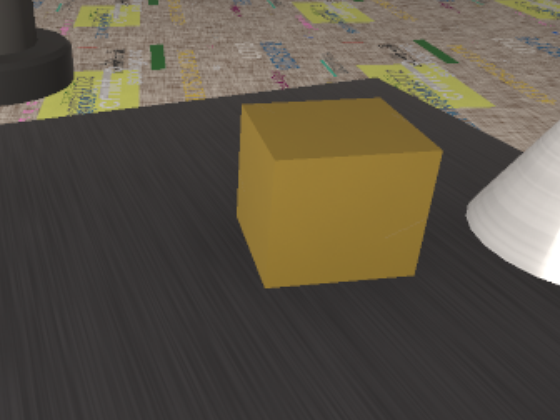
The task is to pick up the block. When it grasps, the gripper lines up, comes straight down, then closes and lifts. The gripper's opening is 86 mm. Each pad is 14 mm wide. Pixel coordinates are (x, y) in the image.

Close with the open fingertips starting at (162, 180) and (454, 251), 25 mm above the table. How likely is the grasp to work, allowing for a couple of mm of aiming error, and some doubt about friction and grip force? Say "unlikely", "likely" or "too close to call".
unlikely
